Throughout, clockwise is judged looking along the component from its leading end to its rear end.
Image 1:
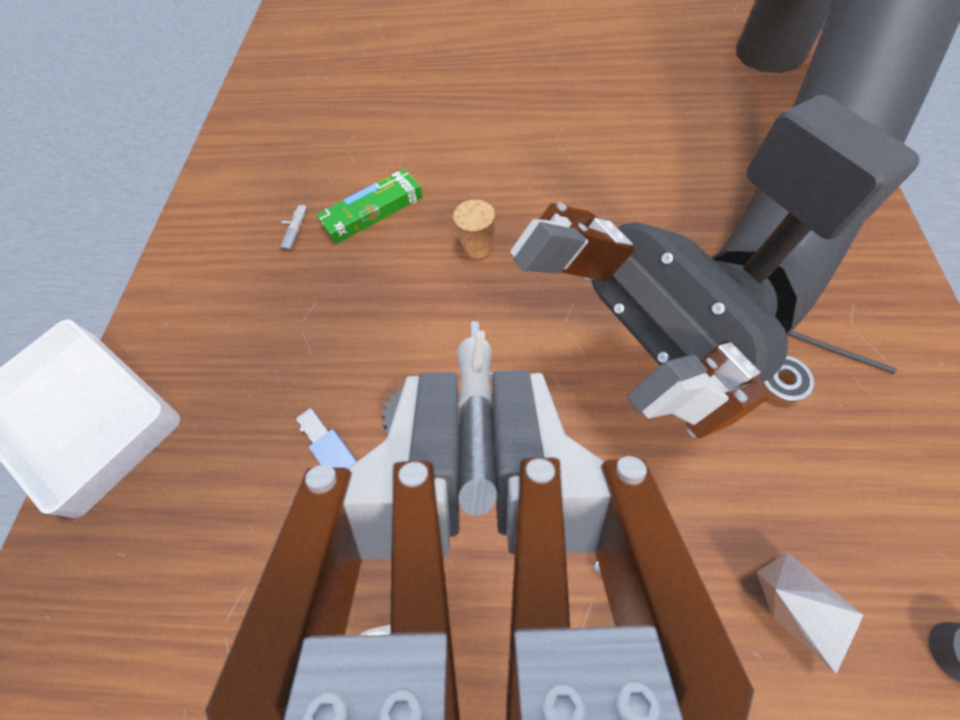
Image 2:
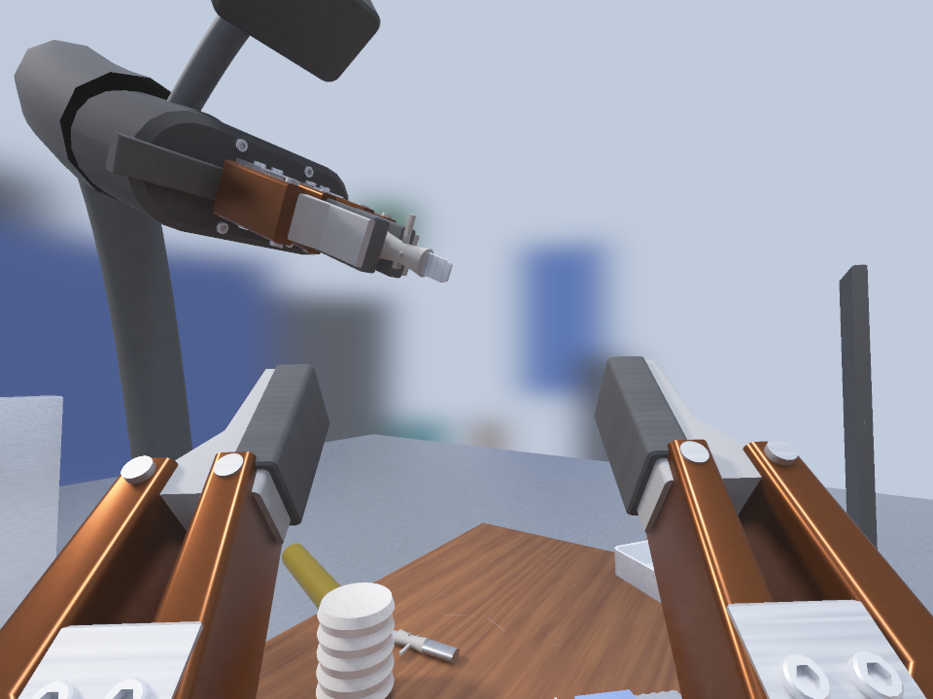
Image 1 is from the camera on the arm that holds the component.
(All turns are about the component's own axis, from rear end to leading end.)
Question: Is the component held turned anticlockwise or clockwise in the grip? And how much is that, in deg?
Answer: anticlockwise, 5.6 degrees
